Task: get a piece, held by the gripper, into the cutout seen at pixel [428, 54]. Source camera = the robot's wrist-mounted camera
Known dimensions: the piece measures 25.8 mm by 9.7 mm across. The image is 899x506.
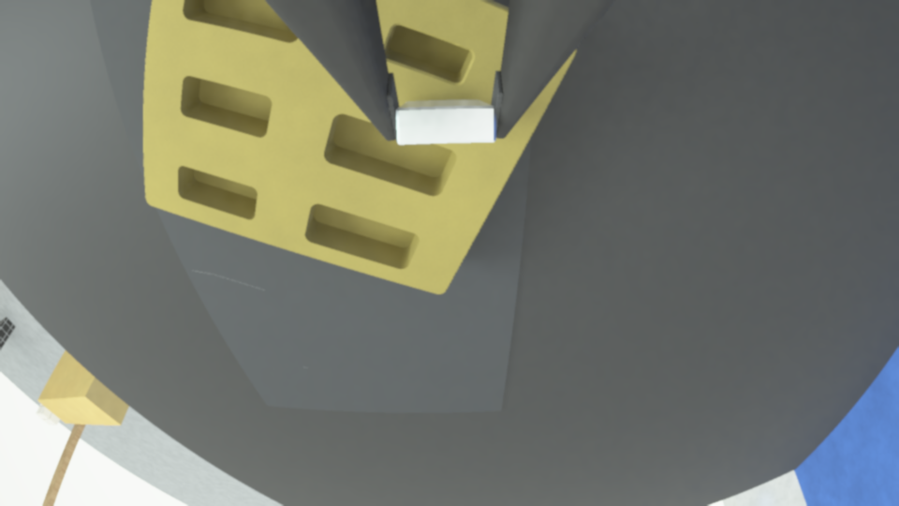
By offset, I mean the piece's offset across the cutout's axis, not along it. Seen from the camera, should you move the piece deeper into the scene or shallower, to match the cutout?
Shallower
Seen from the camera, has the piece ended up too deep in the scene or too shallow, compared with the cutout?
Too deep
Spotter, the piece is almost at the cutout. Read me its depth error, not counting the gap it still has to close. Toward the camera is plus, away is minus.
-20.8 mm
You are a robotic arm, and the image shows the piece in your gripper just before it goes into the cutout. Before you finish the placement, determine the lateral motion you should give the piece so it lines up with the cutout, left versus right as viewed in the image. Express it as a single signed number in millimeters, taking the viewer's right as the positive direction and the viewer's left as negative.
-7.0 mm
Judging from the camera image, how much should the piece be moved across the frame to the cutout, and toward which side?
7.0 mm toward the left
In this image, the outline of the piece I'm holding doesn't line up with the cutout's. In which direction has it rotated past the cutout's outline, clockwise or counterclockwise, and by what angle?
Counterclockwise, 22.7°.
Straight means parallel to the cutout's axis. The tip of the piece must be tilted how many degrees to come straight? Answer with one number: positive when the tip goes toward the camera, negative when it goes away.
+16.0°
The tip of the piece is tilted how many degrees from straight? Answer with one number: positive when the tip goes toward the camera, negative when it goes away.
-16.0°
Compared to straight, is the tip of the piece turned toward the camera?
No
